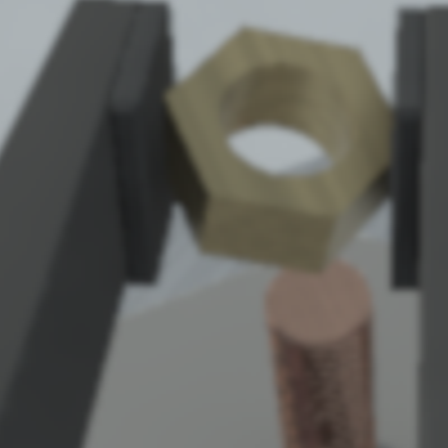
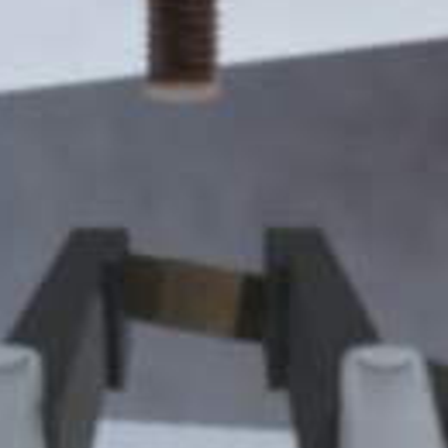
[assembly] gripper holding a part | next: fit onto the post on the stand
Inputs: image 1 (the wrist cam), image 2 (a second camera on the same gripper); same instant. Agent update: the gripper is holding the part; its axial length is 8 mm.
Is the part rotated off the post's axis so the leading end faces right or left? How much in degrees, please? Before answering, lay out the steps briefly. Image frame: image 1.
Leading end at [273, 180]
10 mm back along its center line: [291, 106]
If it were straight, that would be at [265, 104]
The difference has a component of 25.9 px right
At about 13.61 px/mm, that's 25.9 / 13.61 = 1.9 mm
Its tail end leans asin(1.9 / 10) = 11° that way, so its leading end points left
=> left, 11°

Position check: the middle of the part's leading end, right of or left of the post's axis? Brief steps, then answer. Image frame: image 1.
Leading end at [273, 180], post at [318, 299]
Gap along the axis ≈ 21.8 mm
Pushed straight on, it lands at [288, 318]
Its miss has a component of 31.5 px left
Scale that way ≈ 11.13 px/mm
Offset = 31.5 / 11.13 = 2.8 mm
=> left

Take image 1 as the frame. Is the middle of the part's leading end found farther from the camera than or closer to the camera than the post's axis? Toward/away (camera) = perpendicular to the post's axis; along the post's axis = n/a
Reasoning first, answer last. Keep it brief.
Image 1: leading end at [273, 180], post at [318, 299]
Image 2: leading end at [202, 264], post at [182, 94]
Let g be the gap along the axis, d the offset away from image 1's camera, and s the offset to the right in image 1
s ≈ -2.8 mm
In image 1 it looks 9.6 mm out along the axis: 0.51 g + 0.86 d + 0.02 s = 9.6
In image 2 it looks 21.0 mm out along the axis: 0.98 g + 0.19 d + 0.03 s = 21.0
Solving: g = 21.8 mm, d = -1.7 mm
=> closer
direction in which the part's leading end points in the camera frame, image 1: [-0.23, 0.58, 0.79]
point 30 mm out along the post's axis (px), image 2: [182, 329]
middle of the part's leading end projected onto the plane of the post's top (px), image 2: [202, 91]

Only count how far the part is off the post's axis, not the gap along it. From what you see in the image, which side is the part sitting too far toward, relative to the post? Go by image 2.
The right

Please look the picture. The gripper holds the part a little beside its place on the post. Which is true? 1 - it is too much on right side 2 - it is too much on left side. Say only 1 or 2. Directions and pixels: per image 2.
1
